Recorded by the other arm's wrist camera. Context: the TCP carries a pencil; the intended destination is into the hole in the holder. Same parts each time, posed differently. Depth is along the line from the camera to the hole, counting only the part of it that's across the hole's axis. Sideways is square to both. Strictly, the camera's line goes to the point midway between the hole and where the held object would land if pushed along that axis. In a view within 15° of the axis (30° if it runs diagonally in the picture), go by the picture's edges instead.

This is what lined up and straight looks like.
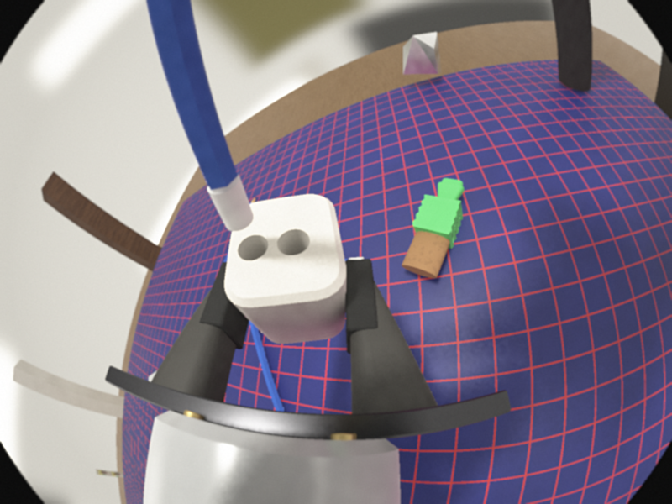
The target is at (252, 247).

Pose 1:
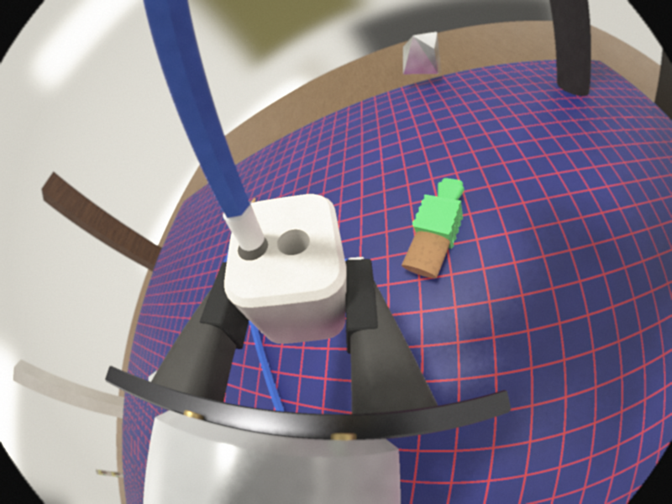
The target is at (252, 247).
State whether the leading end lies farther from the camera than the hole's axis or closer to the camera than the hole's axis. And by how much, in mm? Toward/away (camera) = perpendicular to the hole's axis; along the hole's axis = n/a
Farther, 1 mm

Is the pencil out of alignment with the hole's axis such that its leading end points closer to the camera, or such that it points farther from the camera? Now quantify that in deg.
Farther, 1 degree

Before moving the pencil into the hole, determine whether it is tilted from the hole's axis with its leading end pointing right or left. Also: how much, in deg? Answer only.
Right, 1 degree

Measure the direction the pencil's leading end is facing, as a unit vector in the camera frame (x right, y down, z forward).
[0.03, 0.56, 0.83]

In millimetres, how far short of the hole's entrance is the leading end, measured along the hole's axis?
1 mm

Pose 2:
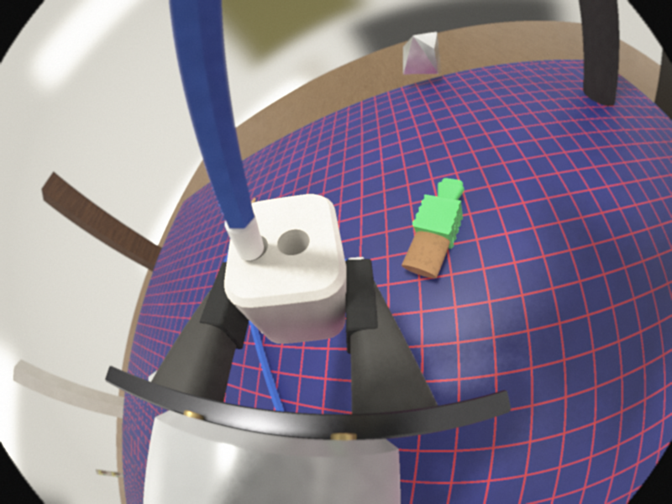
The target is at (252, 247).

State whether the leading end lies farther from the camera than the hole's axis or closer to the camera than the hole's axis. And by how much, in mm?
Closer, 2 mm

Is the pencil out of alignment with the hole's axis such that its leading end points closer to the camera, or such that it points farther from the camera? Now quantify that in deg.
Farther, 7 degrees

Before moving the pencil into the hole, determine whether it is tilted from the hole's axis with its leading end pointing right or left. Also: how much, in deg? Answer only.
Left, 4 degrees

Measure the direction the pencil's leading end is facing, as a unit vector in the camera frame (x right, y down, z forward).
[-0.09, 0.54, 0.84]

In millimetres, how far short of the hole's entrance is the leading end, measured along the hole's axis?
1 mm

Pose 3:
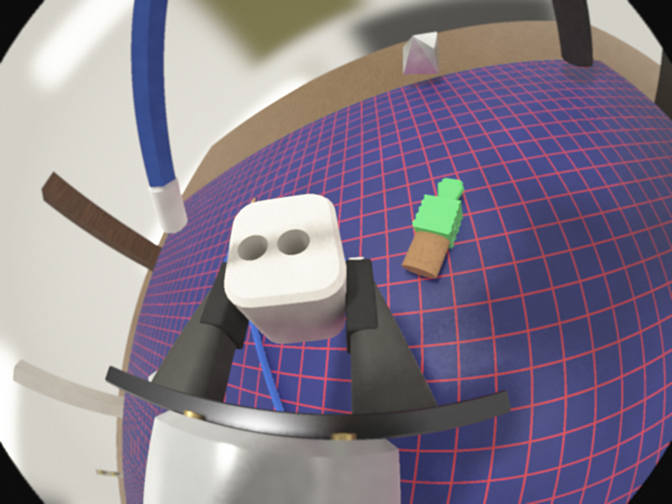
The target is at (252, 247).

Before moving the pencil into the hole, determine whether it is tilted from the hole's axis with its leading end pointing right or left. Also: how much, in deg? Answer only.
Left, 15 degrees

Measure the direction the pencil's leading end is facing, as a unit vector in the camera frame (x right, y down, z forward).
[-0.17, 0.70, 0.69]

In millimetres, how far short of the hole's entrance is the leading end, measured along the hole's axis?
14 mm

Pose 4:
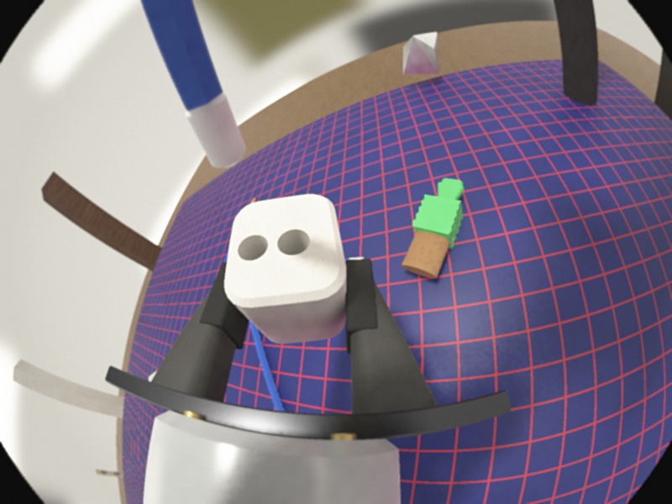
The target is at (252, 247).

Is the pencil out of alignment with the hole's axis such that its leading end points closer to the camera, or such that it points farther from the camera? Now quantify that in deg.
Farther, 5 degrees

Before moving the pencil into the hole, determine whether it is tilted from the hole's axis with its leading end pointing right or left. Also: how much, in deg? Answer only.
Right, 6 degrees

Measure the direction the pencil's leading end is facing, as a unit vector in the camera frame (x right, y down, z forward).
[0.07, 0.48, 0.87]

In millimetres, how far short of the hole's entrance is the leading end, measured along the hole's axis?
29 mm

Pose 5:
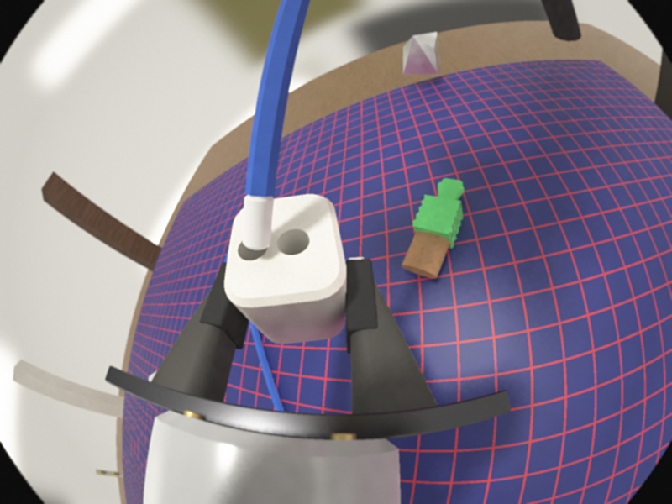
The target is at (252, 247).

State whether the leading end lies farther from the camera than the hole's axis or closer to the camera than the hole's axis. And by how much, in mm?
Closer, 3 mm

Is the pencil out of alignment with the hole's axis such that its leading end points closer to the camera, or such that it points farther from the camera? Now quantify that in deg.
Closer, 24 degrees

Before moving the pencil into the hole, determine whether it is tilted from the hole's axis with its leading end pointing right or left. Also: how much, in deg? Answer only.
Left, 26 degrees

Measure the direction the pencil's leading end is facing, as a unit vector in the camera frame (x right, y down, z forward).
[-0.15, 0.92, 0.35]

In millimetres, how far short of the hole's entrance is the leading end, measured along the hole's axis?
3 mm
